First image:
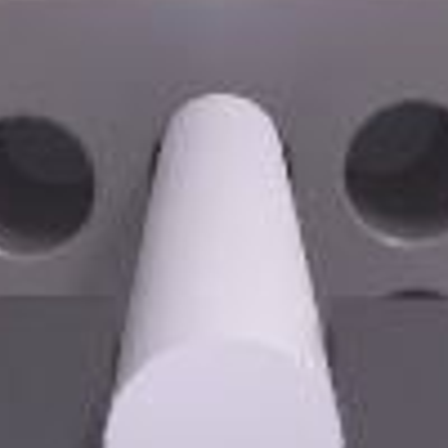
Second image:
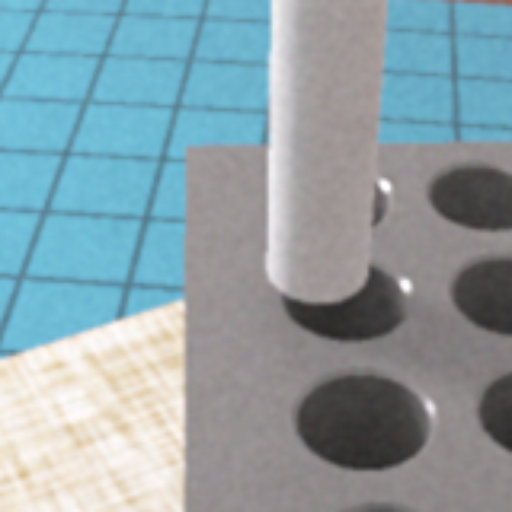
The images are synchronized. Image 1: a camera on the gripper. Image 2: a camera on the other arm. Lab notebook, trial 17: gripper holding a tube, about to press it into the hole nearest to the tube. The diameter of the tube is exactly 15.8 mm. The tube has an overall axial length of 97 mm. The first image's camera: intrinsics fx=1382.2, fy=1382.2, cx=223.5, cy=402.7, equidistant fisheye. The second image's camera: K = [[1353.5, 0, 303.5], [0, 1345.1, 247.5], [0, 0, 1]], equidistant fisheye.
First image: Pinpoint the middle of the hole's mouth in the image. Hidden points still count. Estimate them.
(219,179)
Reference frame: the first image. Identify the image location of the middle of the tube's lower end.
(220,151)
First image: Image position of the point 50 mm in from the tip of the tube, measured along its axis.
(221,254)
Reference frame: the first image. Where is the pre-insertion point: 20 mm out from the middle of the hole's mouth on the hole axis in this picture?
(219,215)
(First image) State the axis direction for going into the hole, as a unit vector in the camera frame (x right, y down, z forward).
[0.00, -0.38, 0.93]
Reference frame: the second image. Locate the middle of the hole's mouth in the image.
(347,297)
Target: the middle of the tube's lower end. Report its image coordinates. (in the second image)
(317,274)
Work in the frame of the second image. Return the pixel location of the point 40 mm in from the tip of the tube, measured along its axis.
(327,56)
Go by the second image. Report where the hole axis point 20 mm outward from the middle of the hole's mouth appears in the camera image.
(354,196)
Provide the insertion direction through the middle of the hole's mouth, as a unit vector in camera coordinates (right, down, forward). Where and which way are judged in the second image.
[-0.03, 0.78, 0.62]
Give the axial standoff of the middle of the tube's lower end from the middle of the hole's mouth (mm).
5 mm
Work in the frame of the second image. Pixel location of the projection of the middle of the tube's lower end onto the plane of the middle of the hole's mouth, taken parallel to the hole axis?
(316,296)
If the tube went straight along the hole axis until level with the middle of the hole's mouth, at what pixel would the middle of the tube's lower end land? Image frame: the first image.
(220,144)
